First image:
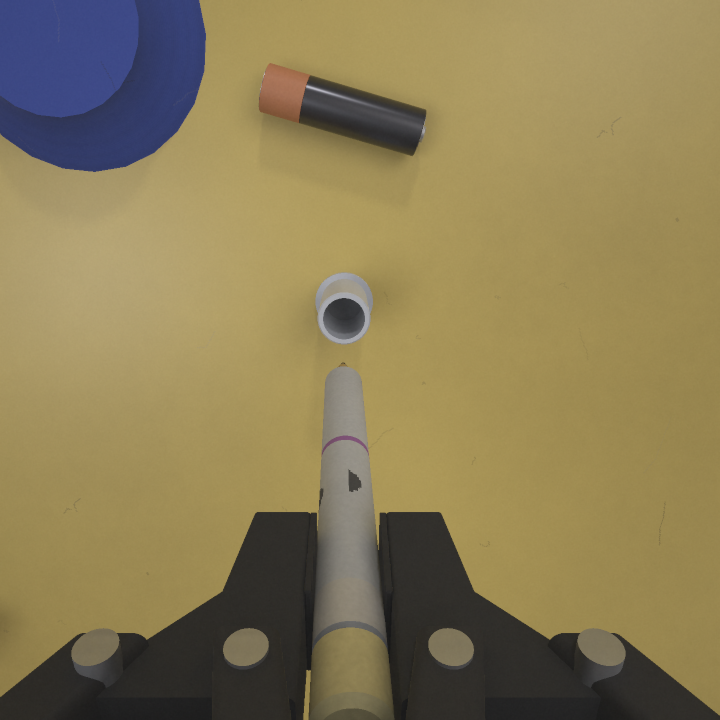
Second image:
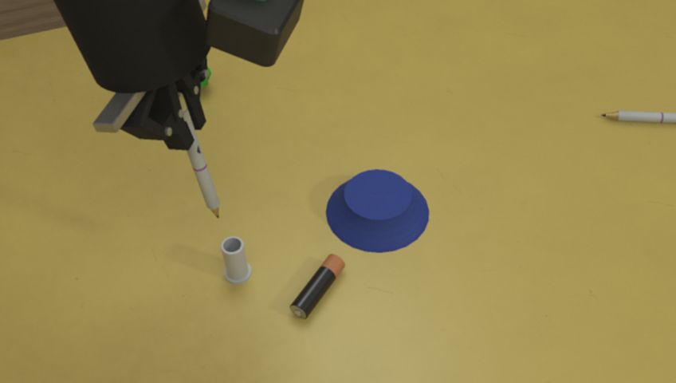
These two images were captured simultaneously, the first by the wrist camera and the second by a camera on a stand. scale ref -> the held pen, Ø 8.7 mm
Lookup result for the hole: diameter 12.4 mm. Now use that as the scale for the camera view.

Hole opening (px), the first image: (344, 318)
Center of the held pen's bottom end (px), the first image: (343, 363)
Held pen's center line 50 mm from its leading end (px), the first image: (345, 461)
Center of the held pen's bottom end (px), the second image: (218, 217)
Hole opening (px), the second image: (232, 245)
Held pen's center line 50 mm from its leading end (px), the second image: (199, 164)
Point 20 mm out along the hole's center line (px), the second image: (228, 226)
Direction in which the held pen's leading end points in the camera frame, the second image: [0.11, 0.68, 0.73]
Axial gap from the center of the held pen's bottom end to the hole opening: 26.7 mm
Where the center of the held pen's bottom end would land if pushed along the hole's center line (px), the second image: (223, 242)
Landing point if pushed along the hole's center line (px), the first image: (343, 340)
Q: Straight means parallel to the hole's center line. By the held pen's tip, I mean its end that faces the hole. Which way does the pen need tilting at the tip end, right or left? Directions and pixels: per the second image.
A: Left
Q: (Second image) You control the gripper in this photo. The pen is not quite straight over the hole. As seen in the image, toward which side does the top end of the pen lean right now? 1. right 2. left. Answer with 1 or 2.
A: 2
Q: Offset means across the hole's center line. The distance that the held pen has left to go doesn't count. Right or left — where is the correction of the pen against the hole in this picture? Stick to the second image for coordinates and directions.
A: Right
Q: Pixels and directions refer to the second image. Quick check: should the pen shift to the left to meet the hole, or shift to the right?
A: It should shift to the right.
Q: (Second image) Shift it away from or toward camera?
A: Toward
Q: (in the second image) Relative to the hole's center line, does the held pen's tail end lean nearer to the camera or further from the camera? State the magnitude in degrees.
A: Further, 2°
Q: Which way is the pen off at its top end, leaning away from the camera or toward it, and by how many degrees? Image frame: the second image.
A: Away from the camera, 2°
